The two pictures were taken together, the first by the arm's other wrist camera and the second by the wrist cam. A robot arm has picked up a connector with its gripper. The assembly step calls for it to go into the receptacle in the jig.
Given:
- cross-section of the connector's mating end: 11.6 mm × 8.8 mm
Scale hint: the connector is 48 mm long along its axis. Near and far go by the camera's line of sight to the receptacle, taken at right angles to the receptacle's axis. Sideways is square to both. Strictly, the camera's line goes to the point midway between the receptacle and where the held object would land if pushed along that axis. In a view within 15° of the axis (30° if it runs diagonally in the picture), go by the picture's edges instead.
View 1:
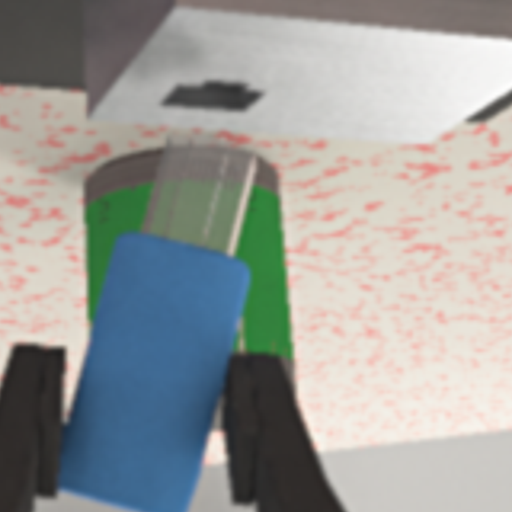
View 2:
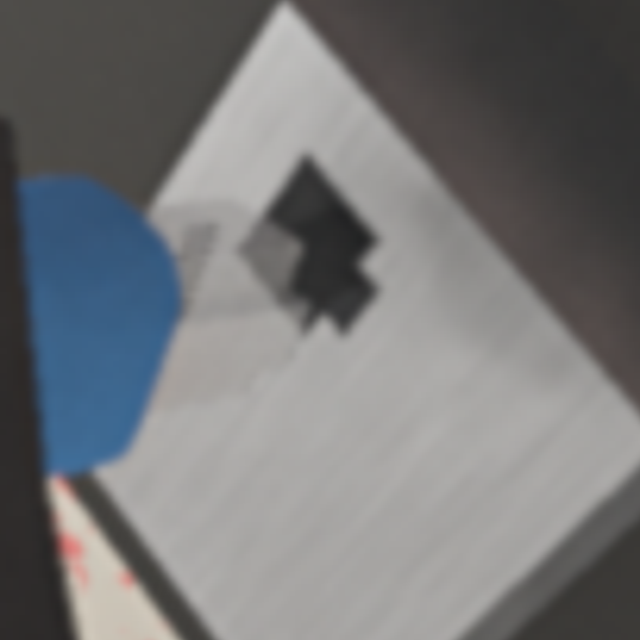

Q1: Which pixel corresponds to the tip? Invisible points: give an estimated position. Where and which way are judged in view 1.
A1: (212, 148)
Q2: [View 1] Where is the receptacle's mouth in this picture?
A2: (212, 98)
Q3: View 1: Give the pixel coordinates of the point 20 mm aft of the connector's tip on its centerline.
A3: (174, 291)
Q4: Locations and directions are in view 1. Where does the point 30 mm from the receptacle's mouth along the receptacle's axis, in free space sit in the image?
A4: (227, 313)
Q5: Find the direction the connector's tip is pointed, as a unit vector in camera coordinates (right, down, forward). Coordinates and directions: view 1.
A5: [0.26, -0.92, 0.28]
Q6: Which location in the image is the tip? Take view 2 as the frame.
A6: (242, 294)
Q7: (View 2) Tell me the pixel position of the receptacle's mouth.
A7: (306, 245)
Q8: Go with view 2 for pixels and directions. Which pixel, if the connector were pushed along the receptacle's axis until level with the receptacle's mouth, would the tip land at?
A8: (323, 252)
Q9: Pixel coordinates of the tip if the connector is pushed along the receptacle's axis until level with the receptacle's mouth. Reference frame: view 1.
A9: (209, 94)
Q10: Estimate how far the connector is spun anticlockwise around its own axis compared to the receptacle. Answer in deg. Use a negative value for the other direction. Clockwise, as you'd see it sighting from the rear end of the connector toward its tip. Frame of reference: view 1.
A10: 23
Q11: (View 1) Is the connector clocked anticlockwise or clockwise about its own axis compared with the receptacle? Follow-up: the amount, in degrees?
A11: anticlockwise, 23°
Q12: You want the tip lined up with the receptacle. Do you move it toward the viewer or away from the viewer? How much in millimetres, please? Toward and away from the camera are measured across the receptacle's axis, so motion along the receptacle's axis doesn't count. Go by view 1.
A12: away, 1.6 mm
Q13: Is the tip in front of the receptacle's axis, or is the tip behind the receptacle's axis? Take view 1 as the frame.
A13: in front
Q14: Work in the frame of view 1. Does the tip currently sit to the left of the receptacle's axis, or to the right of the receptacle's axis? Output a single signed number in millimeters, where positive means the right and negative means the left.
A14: -0.4
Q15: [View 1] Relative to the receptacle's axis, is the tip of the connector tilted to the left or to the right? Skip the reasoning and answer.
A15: right
